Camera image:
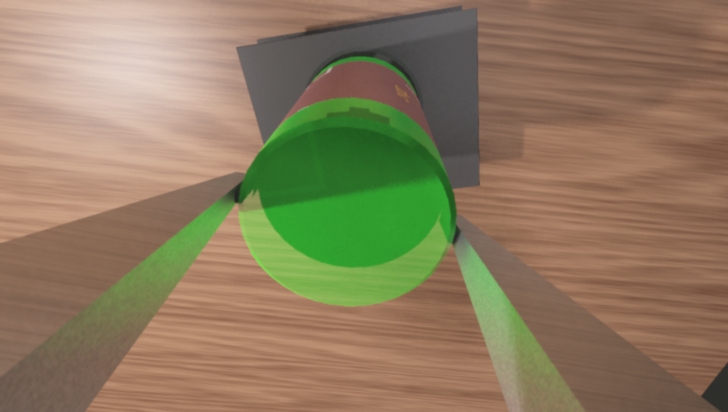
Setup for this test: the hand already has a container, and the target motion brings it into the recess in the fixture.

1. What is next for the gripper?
It's lined up and straight, so guide it straight in.

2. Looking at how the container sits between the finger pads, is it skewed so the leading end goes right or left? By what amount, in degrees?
0 deg
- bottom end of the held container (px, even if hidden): (361, 117)
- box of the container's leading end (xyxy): [306, 60, 415, 168]
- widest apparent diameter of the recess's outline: 113 px
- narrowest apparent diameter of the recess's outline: 112 px
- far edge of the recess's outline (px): (355, 163)
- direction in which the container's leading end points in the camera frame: [0.03, -0.48, 0.88]
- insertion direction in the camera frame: [0.03, -0.48, 0.88]
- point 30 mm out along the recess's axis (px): (360, 127)
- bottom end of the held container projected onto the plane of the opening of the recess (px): (362, 111)
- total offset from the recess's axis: 0 mm
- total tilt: 0 deg
